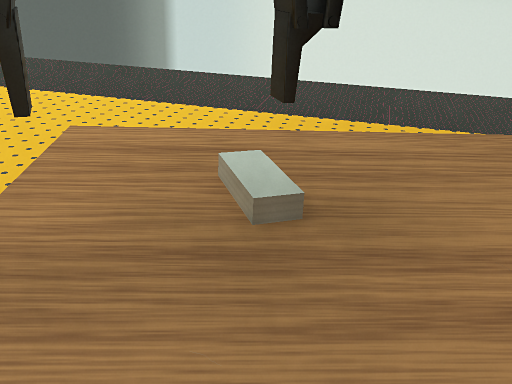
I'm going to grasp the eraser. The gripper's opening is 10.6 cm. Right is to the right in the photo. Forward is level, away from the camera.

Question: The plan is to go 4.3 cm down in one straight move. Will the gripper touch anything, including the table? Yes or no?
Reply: Yes
